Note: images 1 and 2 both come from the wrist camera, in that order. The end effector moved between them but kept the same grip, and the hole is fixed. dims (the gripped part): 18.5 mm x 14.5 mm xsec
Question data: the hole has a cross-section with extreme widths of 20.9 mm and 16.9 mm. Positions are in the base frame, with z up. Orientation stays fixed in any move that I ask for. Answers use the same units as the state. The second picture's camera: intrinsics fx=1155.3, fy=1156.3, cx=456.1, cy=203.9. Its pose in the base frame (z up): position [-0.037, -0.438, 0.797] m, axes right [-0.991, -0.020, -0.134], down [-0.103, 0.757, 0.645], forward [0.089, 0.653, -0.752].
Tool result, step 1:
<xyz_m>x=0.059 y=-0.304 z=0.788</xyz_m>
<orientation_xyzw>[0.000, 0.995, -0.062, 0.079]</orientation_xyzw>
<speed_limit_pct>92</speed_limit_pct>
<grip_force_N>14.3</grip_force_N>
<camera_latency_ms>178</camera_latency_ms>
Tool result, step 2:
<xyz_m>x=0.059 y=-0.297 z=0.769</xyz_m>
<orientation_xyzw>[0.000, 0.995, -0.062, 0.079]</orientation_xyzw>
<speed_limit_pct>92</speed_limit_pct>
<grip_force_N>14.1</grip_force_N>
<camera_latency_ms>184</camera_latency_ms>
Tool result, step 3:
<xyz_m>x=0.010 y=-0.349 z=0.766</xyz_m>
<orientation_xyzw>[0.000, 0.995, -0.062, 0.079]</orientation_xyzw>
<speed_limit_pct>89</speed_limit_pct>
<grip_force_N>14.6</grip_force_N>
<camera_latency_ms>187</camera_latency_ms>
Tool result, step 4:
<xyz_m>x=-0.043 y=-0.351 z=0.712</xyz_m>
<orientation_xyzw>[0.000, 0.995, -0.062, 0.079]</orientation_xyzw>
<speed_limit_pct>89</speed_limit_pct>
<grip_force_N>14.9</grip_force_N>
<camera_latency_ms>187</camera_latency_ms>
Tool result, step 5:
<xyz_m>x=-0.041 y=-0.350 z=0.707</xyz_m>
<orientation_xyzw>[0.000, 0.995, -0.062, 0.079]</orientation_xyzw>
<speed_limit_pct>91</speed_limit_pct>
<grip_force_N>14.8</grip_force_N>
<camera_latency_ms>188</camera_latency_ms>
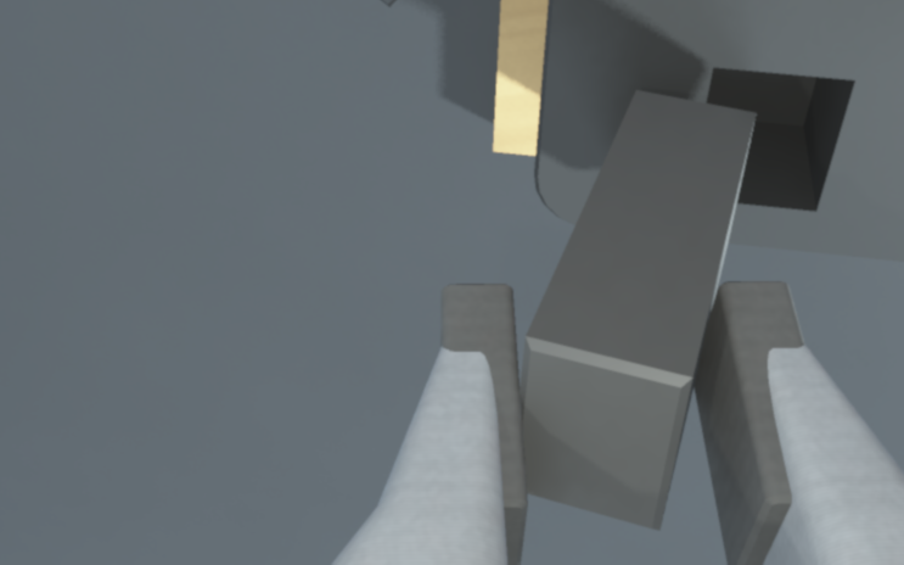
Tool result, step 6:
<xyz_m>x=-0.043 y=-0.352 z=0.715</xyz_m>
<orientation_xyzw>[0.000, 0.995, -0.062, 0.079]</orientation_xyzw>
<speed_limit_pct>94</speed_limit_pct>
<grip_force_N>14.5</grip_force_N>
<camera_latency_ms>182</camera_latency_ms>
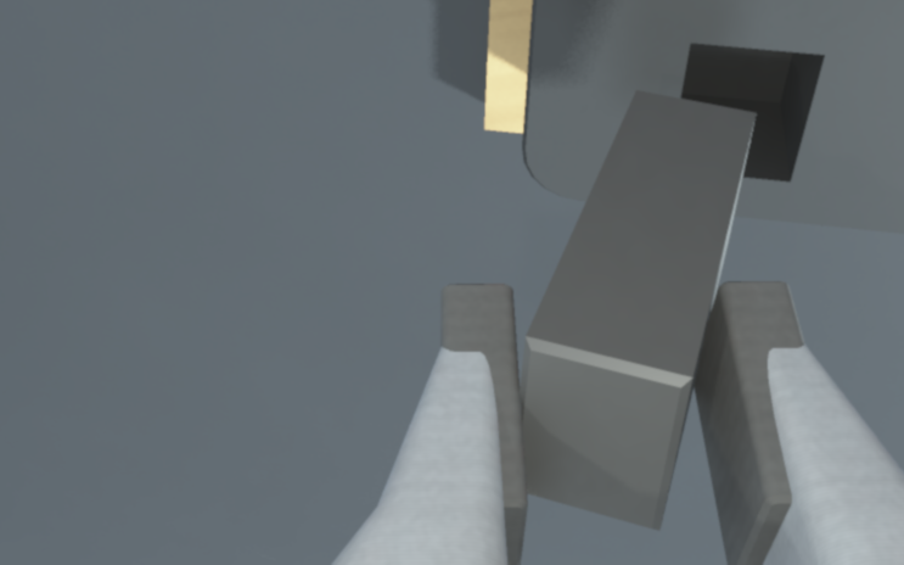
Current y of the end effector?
-0.352 m

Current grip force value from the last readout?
14.5 N

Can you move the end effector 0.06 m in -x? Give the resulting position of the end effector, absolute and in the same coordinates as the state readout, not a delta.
x=-0.103 y=-0.352 z=0.715

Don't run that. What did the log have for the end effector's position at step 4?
x=-0.043 y=-0.351 z=0.712
